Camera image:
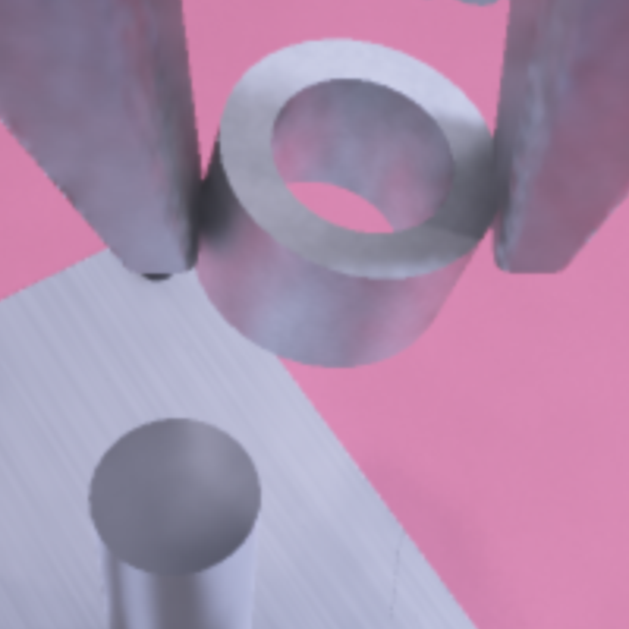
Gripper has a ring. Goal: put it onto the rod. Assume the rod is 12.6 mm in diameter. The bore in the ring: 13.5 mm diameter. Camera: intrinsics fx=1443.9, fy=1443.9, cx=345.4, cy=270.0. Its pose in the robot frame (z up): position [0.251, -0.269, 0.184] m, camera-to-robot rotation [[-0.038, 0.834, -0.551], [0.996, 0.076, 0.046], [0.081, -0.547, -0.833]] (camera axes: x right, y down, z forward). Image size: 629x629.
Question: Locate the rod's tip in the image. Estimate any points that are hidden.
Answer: (175, 494)
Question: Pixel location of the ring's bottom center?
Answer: (320, 252)
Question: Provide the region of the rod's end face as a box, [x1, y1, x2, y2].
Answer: [89, 418, 260, 575]
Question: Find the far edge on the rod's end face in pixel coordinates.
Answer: (181, 418)
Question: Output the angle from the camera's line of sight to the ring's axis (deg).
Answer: 35
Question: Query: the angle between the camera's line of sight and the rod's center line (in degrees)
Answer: 24
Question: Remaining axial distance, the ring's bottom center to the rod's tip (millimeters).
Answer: 4.0 mm
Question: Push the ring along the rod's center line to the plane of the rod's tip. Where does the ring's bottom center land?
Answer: (317, 279)
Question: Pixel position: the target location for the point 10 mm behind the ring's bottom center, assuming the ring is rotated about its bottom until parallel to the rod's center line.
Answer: (329, 176)
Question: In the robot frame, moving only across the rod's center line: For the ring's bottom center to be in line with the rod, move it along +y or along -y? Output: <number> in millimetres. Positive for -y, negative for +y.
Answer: 9.5
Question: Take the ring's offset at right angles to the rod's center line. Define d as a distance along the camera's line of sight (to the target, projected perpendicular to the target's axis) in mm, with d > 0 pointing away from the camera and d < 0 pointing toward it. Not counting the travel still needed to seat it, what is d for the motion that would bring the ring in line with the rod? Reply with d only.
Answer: -19.4
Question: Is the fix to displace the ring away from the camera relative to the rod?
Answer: No
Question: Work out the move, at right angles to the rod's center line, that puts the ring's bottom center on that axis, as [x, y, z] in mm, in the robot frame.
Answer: [19.7, -9.5, 0.0]
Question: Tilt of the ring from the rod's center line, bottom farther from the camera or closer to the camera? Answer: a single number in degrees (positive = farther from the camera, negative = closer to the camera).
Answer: 1
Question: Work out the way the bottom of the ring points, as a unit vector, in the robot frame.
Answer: [-0.01, -0.16, -0.99]
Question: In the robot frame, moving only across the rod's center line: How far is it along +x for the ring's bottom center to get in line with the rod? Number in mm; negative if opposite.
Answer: 19.7
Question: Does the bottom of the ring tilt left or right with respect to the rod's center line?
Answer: Left
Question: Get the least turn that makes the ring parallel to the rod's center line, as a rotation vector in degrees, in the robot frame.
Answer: [9, -1, 0]
